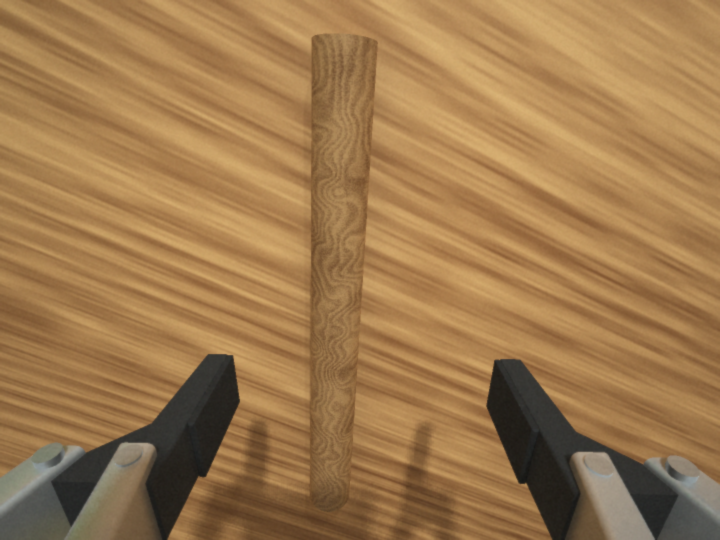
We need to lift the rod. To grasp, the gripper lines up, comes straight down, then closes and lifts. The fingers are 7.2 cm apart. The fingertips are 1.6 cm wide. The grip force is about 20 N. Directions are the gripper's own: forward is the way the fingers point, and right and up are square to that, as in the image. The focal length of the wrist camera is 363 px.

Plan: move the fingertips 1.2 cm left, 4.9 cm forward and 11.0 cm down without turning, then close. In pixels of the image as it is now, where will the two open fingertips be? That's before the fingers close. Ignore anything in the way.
[269, 488] and [406, 491]

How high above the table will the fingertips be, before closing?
0.9 cm

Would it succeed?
Yes
